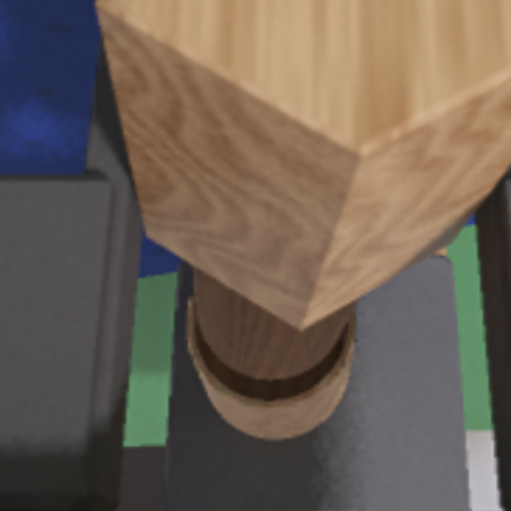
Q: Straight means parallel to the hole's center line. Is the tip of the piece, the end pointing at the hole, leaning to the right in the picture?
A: No

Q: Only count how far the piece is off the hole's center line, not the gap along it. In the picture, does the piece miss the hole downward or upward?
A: It misses upward in the picture.

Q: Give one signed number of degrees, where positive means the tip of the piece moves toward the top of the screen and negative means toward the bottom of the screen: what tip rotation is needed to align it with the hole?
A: -3

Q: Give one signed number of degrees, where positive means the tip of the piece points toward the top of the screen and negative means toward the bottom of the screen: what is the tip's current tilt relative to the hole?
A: 3

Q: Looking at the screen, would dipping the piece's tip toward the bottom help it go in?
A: Yes
